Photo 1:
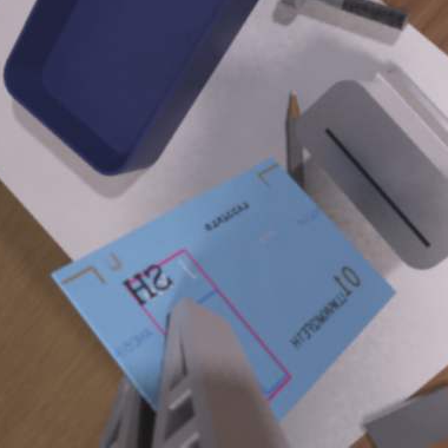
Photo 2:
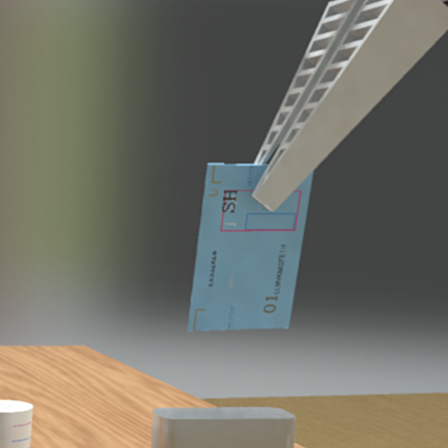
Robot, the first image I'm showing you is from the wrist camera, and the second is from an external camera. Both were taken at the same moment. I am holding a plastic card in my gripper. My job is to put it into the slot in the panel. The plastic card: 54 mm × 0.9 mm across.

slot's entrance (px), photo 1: (376,186)
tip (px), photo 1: (331,222)
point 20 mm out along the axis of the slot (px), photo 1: (365,195)
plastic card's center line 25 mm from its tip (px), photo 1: (288,256)
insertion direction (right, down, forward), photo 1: [0.42, -0.12, 0.90]
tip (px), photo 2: (238,329)
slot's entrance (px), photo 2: (230,414)
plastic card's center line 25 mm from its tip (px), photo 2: (245,283)
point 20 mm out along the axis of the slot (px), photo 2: (232,375)
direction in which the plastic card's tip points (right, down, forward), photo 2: [-0.10, 0.92, 0.37]
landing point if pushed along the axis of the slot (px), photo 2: (234,417)
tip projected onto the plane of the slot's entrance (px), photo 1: (361,198)
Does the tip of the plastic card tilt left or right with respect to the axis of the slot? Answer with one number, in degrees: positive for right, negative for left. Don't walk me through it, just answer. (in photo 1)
14
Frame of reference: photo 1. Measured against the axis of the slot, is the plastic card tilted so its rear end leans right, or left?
left
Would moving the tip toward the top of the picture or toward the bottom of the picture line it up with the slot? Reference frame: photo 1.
up
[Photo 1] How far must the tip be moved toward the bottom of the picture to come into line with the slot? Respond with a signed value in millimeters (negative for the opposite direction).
-4.8
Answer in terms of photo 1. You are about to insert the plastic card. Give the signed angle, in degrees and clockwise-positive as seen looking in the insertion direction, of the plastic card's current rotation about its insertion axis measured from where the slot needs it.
-3°
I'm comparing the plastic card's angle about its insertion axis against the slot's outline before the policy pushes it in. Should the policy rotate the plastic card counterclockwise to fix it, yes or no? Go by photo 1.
No.
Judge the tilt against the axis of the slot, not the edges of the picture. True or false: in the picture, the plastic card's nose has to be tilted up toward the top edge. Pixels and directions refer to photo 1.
False
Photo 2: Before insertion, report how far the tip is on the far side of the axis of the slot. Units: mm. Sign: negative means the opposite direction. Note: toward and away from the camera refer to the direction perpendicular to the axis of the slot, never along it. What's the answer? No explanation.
-6.6
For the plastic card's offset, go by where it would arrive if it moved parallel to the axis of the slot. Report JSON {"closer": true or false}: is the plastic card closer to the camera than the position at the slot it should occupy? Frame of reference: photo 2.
{"closer": true}
